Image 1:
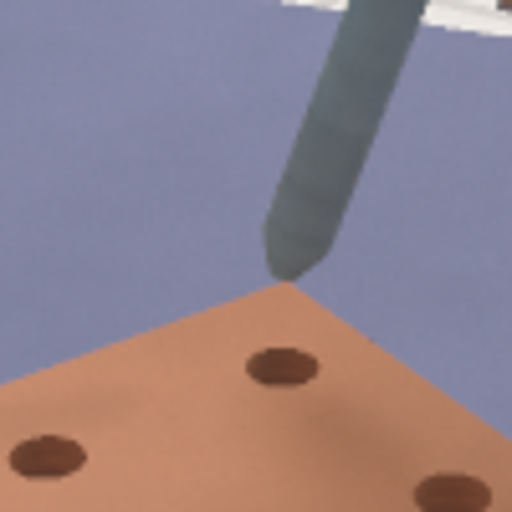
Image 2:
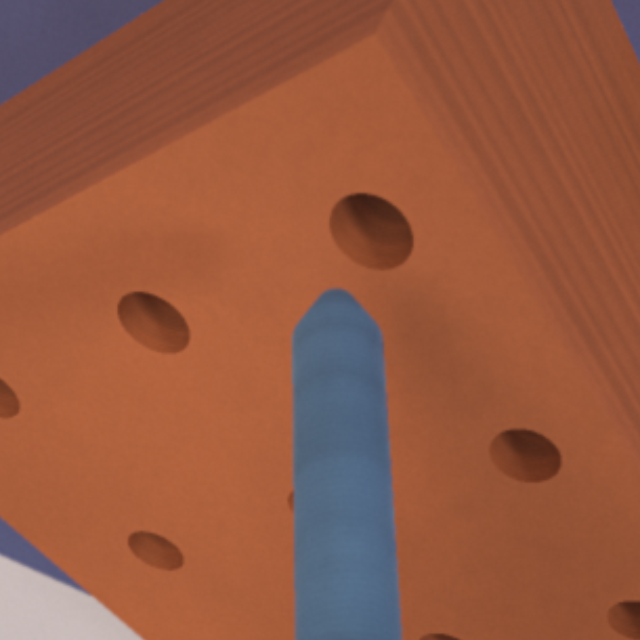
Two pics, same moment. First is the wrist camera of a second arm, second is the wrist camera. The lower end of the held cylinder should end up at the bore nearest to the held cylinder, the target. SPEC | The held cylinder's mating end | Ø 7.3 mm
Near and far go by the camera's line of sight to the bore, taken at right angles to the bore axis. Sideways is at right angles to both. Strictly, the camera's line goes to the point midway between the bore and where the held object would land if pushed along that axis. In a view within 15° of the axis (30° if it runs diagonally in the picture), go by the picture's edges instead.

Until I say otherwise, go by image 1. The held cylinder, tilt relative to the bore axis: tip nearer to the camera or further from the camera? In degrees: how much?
1° further
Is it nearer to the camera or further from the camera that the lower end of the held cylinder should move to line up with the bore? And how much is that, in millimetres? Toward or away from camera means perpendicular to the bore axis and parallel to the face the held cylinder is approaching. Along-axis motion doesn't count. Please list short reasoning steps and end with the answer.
Image 1: tip at (282, 273), bore at (282, 367)
Image 2: tip at (336, 303), bore at (371, 232)
Let g be the gap along the axis, d the offset away from image 1's camera, and s the offset to the right in image 1
s ≈ 0.2 mm
In image 1 it looks 9.5 mm out along the axis: 0.85 g + 0.53 d = 9.5
In image 2 it looks 6.2 mm out along the axis: 0.65 g - 0.71 d - 0.28 s = 6.2
Solving: g = 10.6 mm, d = 0.9 mm
=> 0.9 mm nearer
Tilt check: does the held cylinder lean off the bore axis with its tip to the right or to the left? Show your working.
Tip at (282, 273)
30 mm back along its center line: (379, 22)
If it were straight, that would be at (279, 5)
The difference has a component of 99.9 px to the right
At about 10.33 px/mm, that's 99.9 / 10.33 = 9.7 mm
Its tail end leans asin(9.7 / 30) = 19° that way, so its tip points to the left
=> left
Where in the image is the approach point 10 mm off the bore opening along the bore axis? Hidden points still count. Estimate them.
(281, 283)
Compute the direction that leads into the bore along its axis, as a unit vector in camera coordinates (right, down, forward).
[0.02, 0.89, 0.45]
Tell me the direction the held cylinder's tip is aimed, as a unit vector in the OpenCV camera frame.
[-0.30, 0.84, 0.46]
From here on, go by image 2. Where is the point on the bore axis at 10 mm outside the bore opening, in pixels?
(337, 307)
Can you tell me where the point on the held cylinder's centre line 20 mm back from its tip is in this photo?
(343, 492)
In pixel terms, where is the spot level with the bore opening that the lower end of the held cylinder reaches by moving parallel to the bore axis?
(373, 223)
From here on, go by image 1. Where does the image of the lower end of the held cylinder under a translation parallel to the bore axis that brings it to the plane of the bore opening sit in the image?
(283, 362)
